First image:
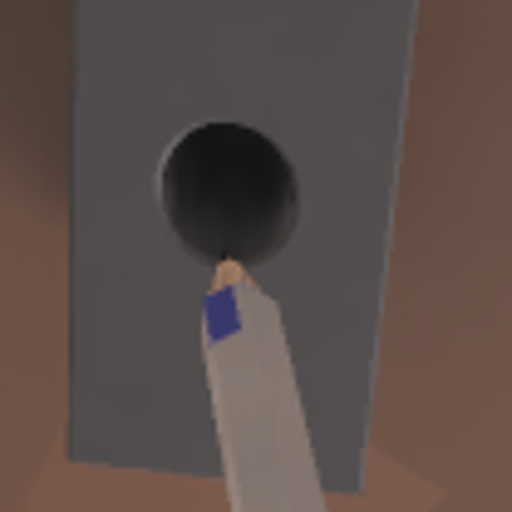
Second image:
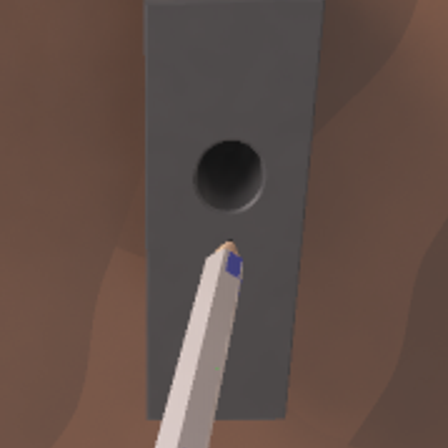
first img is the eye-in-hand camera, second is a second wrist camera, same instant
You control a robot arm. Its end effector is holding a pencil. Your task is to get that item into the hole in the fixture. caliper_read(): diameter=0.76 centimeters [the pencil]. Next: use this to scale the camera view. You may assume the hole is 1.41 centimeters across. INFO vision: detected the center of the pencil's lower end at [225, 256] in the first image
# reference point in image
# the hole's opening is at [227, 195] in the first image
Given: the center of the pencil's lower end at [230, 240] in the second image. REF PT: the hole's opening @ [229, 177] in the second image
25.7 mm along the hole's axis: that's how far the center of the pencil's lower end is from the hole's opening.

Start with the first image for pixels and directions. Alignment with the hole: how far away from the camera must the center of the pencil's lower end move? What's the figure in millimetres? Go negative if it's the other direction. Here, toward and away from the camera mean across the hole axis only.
+3
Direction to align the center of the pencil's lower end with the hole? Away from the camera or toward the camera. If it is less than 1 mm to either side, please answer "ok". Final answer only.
away
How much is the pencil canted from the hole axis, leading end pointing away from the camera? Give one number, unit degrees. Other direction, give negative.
-0.9
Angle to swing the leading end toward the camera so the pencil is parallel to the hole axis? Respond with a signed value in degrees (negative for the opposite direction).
-0.9
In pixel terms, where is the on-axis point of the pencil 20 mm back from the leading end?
[244, 349]
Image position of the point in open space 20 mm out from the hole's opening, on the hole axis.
[219, 267]
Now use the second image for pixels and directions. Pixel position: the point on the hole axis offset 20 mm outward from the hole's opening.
[234, 212]
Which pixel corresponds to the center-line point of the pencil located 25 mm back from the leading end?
[218, 292]
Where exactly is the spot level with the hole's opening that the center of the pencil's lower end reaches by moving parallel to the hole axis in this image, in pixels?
[225, 193]
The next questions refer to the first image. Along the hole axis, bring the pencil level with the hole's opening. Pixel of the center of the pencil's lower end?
[236, 164]
